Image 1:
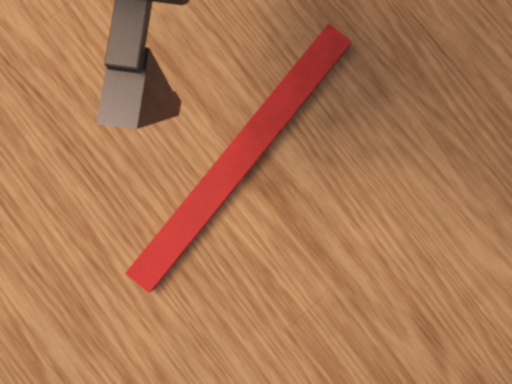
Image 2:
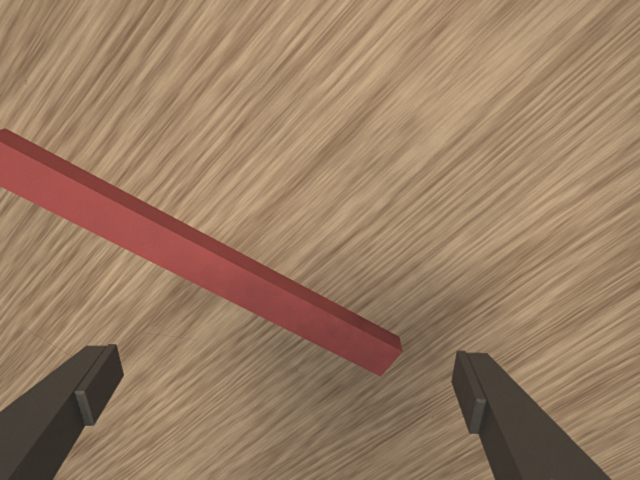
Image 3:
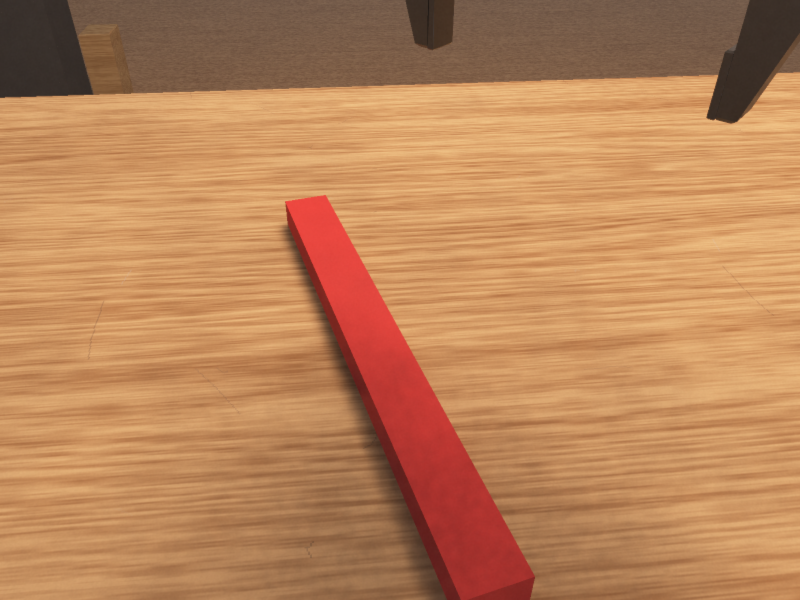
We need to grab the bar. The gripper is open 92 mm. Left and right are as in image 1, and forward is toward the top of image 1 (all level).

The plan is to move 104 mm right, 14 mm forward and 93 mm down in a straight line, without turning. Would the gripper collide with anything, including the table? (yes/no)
no
